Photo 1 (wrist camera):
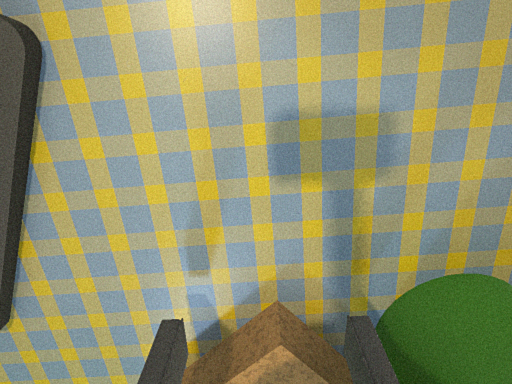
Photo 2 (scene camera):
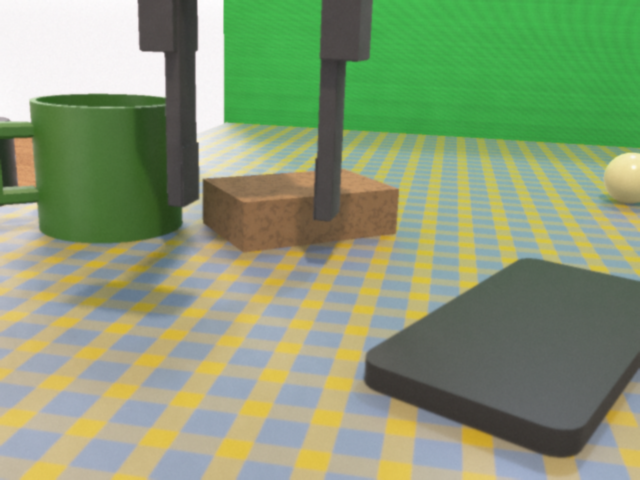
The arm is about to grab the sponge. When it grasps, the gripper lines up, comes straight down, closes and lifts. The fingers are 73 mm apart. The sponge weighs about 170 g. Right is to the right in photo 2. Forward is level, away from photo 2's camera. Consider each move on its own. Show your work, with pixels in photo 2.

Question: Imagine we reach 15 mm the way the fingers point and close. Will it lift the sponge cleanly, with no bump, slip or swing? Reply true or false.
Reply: Open fingertips: (192, 229) and (316, 242)
Their height above the table: 12 mm
Way in: clear.
The fingers overlap it by 18 mm from their tips.
They meet a corner or a slope.
That's too steep for friction to hold.
Answer: false

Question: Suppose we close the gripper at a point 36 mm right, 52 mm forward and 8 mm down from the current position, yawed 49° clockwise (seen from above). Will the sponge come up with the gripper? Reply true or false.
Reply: Open fingertips: (293, 191) and (347, 218)
Their height above the table: 19 mm
Way in: a finger hits the sponge at (278, 177).
Answer: false
